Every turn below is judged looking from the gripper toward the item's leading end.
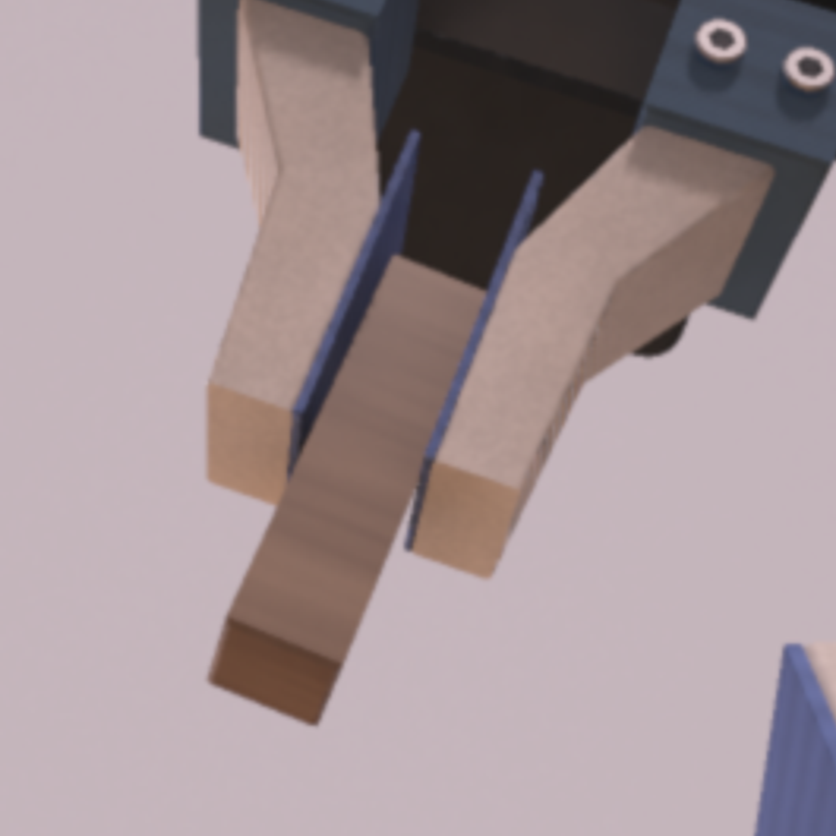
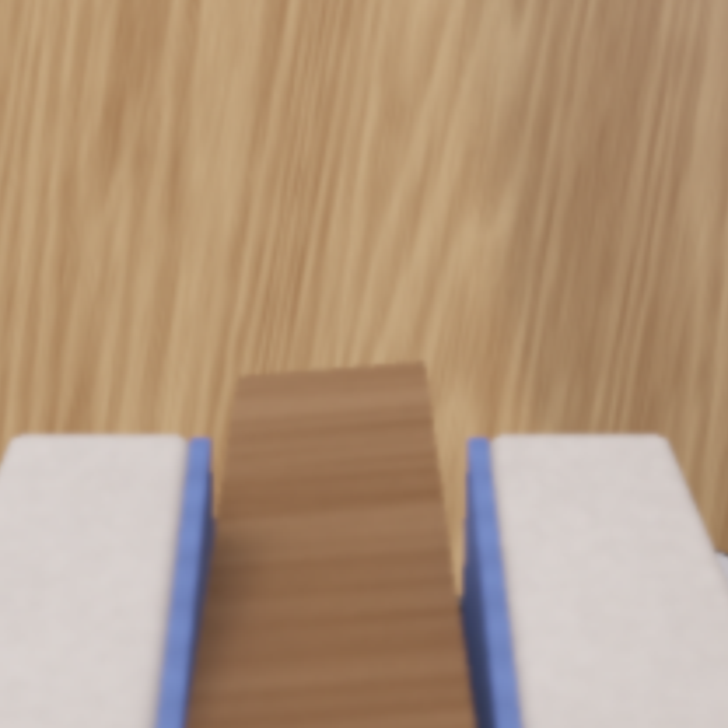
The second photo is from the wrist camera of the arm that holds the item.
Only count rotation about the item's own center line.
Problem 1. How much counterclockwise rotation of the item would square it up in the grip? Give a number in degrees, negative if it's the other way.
-5

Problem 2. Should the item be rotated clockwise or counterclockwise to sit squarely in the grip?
Clockwise

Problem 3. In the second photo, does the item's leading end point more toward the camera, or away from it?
Away
